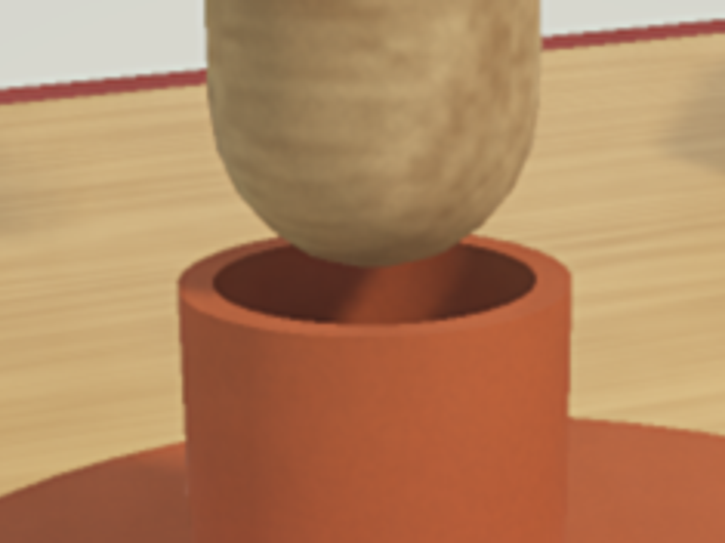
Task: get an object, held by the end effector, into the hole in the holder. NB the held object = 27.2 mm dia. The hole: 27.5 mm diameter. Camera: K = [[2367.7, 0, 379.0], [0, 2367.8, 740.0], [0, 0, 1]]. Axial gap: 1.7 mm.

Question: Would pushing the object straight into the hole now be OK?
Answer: Yes. It's lined up and straight, so slide it straight in.
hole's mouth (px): (374, 278)
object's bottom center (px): (376, 258)
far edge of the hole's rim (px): (374, 236)
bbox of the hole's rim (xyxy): [213, 236, 536, 325]
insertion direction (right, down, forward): [0.01, 0.89, 0.45]
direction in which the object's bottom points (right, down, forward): [0.01, 0.89, 0.45]
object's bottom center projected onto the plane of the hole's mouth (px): (376, 278)
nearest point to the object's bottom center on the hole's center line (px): (374, 258)
